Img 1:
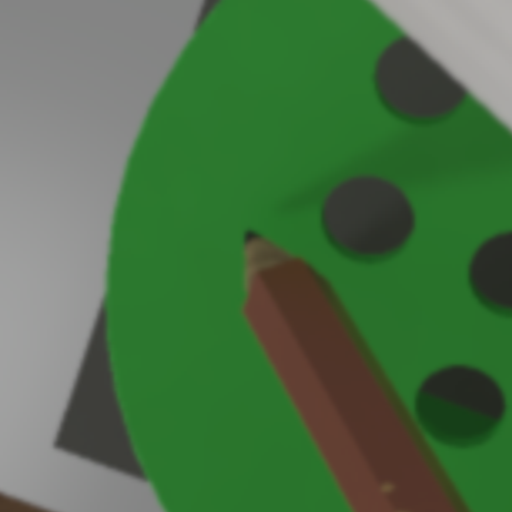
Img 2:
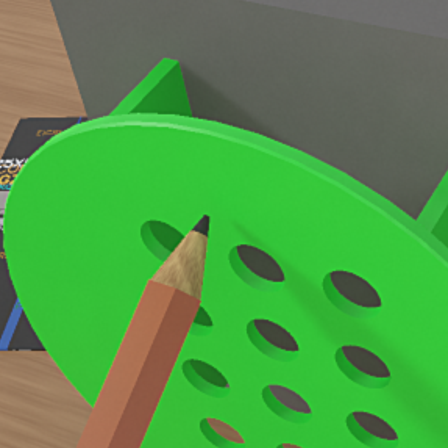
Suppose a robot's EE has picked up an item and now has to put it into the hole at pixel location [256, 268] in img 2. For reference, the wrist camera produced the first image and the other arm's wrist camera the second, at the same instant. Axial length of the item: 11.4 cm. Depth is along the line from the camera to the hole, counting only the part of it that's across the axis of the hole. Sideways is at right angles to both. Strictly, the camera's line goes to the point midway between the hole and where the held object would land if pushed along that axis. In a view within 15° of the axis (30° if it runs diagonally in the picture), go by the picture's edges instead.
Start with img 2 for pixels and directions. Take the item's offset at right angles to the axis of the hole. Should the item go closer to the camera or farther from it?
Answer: Farther
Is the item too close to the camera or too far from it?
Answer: Too close
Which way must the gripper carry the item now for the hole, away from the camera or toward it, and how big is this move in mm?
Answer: Away from the camera, 6 mm.
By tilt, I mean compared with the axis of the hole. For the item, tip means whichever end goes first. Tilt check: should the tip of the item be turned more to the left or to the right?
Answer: right
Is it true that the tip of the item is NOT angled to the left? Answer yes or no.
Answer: no
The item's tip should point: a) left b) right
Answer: b
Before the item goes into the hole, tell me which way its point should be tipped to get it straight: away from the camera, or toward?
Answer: Away
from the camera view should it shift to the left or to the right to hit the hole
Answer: to the right
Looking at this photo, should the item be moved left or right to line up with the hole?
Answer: It should be moved right.
